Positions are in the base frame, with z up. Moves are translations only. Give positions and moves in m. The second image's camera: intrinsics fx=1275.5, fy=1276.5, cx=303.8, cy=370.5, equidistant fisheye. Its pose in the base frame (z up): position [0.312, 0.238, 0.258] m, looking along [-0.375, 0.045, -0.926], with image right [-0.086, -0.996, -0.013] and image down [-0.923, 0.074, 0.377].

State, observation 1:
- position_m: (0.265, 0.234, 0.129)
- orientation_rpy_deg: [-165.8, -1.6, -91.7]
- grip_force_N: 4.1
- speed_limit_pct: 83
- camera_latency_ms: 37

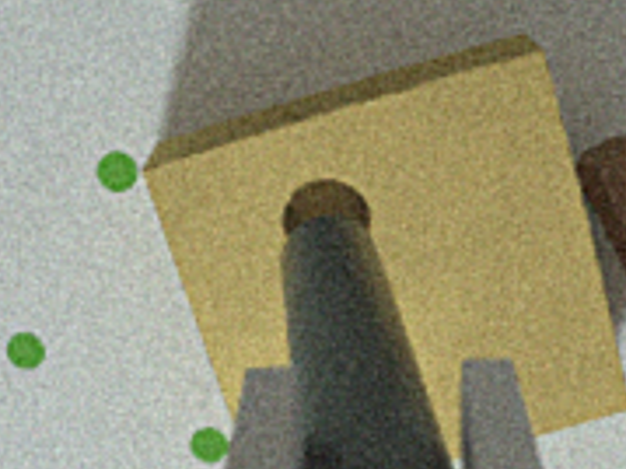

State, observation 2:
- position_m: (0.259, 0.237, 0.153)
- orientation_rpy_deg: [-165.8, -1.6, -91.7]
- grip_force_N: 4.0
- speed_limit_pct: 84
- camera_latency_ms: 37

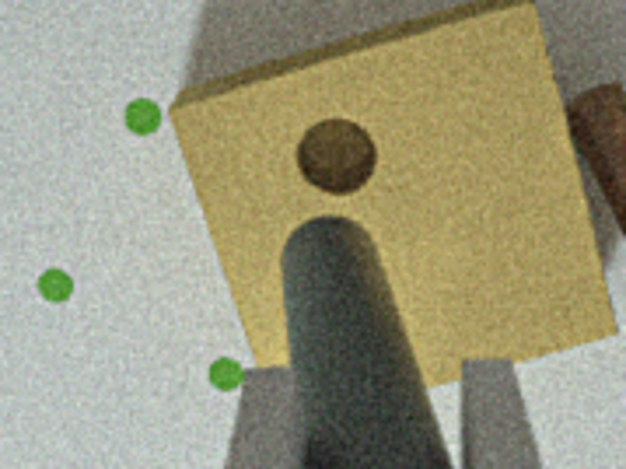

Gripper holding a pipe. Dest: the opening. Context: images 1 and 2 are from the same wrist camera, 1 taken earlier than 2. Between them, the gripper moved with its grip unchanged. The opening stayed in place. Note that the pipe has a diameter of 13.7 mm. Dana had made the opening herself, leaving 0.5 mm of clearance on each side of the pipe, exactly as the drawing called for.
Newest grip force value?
4.0 N
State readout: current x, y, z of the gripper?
(0.259, 0.237, 0.153)
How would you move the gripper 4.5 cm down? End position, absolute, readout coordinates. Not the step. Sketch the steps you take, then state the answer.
Now at (0.259, 0.237, 0.153)
Move by (0.000, 0.000, -0.045)
x: 0.259 + 0.000 = 0.259
y: 0.237 + 0.000 = 0.237
z: 0.153 - 0.045 = 0.108
Answer: (0.259, 0.237, 0.108)
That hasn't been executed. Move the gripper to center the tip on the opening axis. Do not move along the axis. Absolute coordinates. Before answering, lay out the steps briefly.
Now at (0.259, 0.237, 0.153)
Move by (0.000, -0.002, 0.000)
x: 0.259 + 0.000 = 0.259
y: 0.237 - 0.002 = 0.235
z: 0.153 + 0.000 = 0.153
Answer: (0.259, 0.235, 0.153)
